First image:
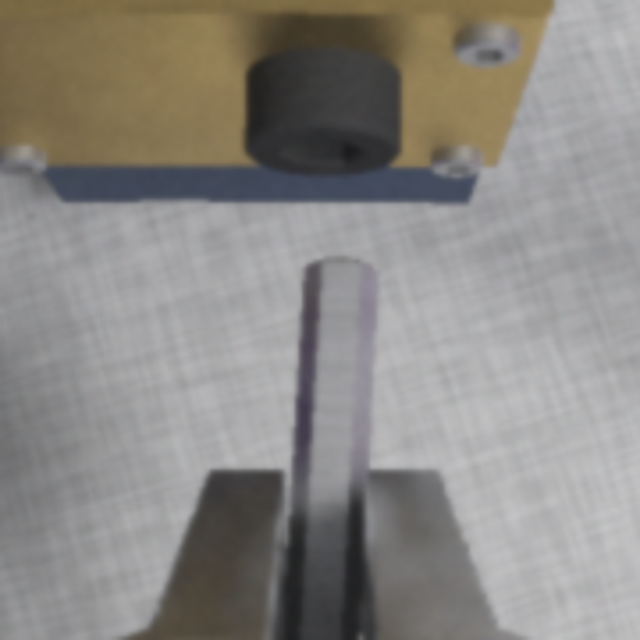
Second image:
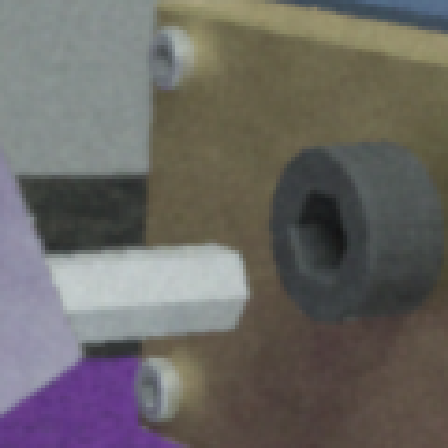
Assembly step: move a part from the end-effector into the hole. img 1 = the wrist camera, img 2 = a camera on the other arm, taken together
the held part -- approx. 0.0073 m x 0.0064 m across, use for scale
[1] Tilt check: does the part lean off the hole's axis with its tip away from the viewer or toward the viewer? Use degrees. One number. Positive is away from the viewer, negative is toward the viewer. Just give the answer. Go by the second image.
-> -2
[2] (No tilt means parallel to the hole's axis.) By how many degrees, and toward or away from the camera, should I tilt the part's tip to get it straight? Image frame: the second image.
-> 2 degrees, away from the camera.
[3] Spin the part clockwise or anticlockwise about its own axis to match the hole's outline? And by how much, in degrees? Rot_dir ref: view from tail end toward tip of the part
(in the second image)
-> anticlockwise, 1°
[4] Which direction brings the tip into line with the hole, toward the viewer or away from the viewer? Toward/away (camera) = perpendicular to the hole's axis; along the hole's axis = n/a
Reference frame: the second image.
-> away
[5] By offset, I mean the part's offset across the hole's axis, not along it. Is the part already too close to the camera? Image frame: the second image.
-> Yes
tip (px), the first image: [341, 265]
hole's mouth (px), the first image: [322, 153]
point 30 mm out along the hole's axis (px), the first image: [319, 461]
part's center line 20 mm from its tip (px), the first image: [330, 468]
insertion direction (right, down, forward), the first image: [0.01, -0.98, 0.18]
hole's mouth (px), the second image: [317, 234]
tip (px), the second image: [229, 286]
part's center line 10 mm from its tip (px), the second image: [126, 294]
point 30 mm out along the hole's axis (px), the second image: [16, 263]
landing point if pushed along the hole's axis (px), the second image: [328, 275]
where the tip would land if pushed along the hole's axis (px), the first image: [342, 164]
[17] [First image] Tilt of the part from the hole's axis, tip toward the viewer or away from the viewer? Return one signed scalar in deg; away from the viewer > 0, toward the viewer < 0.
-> +1
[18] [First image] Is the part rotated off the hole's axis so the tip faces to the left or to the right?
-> right
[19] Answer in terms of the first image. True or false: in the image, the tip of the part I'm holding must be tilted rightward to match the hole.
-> False
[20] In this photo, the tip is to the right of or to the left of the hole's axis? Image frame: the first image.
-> right
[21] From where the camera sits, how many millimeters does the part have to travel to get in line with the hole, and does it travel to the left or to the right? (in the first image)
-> 1.9 mm, to the left
